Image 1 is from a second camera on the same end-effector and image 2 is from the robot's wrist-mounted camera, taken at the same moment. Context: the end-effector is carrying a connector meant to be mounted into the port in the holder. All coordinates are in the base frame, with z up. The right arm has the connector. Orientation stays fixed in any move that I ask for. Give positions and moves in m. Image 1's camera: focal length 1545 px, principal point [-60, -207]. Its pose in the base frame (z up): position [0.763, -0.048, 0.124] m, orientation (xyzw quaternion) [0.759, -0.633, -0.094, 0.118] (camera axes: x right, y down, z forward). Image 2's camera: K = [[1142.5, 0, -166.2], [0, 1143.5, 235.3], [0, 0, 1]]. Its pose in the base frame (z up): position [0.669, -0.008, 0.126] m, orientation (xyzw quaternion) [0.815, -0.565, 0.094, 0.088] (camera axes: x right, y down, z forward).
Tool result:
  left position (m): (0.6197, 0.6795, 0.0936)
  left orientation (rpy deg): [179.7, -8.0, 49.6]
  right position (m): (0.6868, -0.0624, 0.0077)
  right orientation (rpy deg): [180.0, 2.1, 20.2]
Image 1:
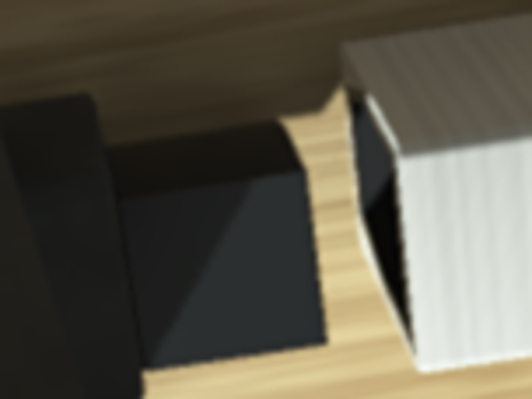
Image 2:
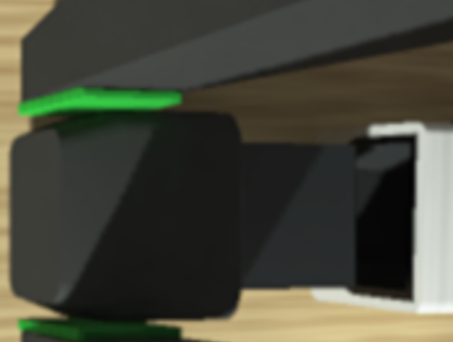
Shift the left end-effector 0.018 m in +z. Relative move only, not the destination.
(0.0000, 0.0000, 0.0180)
